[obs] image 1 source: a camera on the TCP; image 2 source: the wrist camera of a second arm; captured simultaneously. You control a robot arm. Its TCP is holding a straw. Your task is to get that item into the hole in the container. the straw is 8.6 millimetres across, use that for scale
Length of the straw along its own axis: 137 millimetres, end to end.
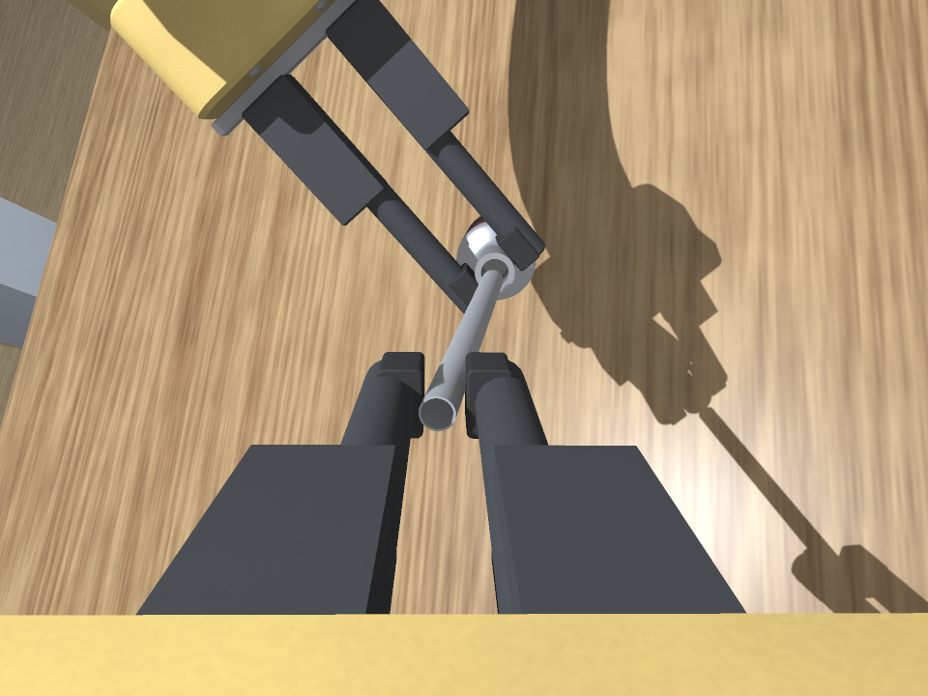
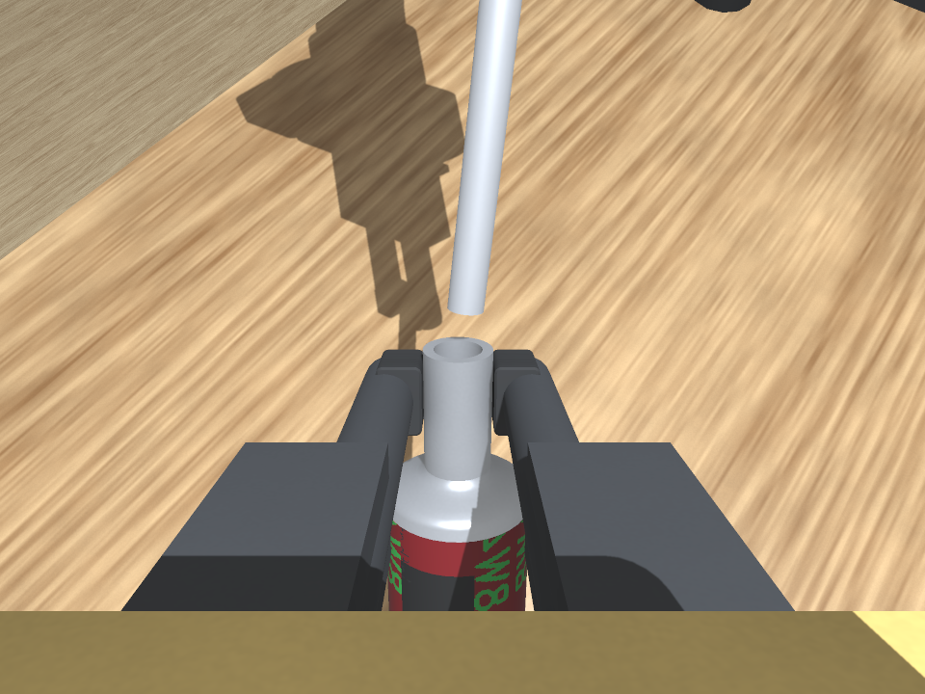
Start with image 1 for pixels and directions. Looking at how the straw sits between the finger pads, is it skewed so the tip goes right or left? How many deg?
9 deg right
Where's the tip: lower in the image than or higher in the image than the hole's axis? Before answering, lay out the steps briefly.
Tip at (492, 280), hole at (494, 272)
Gap along the axis ≈ 9.7 mm
Pushed straight in, it lands at (492, 276)
Its miss has a component of 4.0 px toward the bottom of the picture
Scale that way ≈ 2.38 px/mm
Offset = 4.0 / 2.38 = 1.7 mm
=> Lower
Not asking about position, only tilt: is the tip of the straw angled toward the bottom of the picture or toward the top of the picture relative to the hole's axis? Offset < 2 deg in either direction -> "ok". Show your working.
Tip at (492, 280)
50 mm back along its center line: (479, 312)
If it were straight, that would be at (490, 303)
The difference has a component of 9.7 px toward the bottom of the picture
At about 2.9 px/mm, that's 9.7 / 2.9 = 3.3 mm
Its rear end leans asin(3.3 / 50) = 4° that way, so its tip points toward the top of the picture
=> Up
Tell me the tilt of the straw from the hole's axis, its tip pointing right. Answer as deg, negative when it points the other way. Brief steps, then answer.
Tip at (492, 280)
50 mm back along its center line: (479, 312)
If it were straight, that would be at (490, 303)
The difference has a component of 11.0 px left
At about 2.95 px/mm, that's 11.0 / 2.95 = 3.7 mm
Its rear end leans asin(3.7 / 50) = 4° that way, so its tip points right
=> 4
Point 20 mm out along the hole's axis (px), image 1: (494, 280)
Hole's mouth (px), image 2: (458, 349)
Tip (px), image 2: (465, 309)
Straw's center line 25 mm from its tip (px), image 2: (477, 202)
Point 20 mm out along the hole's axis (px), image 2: (458, 267)
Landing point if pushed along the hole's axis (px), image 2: (465, 348)
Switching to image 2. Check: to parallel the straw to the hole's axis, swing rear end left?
Yes
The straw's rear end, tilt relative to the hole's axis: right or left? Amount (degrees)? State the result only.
6 deg right
